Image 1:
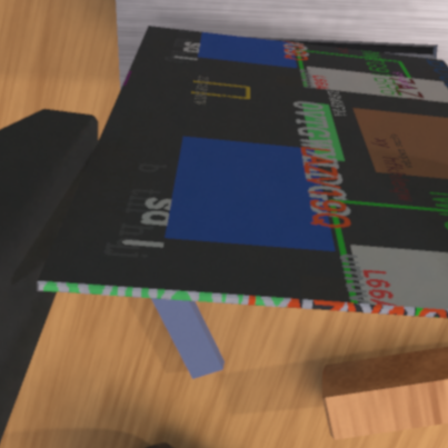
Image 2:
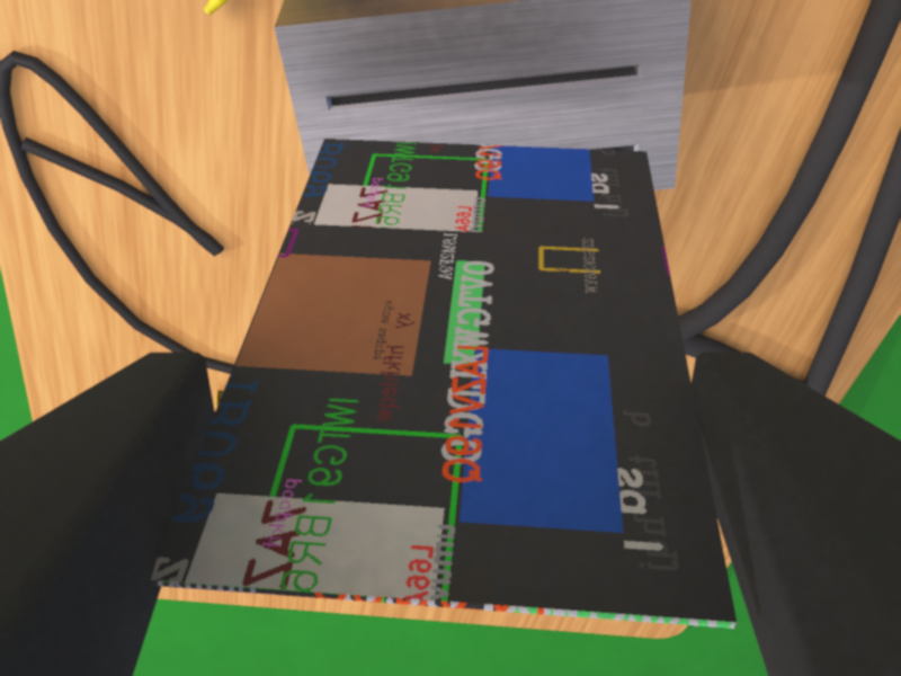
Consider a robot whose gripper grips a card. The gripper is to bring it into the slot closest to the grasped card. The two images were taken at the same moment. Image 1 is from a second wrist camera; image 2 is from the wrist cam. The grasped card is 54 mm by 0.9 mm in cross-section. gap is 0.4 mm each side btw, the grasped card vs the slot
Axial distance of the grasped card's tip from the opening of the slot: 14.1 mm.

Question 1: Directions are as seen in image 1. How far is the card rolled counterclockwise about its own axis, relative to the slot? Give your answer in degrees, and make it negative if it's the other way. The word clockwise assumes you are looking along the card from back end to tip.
-6
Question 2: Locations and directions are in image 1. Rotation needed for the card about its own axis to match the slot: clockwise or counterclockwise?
Counterclockwise
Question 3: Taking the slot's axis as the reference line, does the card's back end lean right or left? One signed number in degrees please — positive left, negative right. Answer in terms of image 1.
-6
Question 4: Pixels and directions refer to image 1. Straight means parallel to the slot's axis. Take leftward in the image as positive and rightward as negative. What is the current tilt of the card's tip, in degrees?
6°
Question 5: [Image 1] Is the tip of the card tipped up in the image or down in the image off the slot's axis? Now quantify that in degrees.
1° up
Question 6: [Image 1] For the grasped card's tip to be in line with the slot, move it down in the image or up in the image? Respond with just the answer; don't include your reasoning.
Down
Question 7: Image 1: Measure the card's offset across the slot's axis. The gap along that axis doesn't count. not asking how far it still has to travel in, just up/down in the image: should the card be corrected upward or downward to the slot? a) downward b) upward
a
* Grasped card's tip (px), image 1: (299, 45)
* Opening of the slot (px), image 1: (297, 45)
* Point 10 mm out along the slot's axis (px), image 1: (295, 59)
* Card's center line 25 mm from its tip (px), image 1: (309, 88)
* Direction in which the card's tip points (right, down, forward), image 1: [-0.11, -0.36, 0.93]
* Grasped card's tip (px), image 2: (483, 146)
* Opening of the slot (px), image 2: (483, 87)
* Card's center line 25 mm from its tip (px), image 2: (475, 230)
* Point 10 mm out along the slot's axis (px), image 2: (486, 113)
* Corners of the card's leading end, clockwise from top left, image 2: (332, 138), (638, 150), (637, 155), (333, 142)
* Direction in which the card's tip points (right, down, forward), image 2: [0.08, -0.66, 0.75]
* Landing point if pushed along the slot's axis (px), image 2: (479, 108)
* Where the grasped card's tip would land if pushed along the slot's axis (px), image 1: (302, 27)
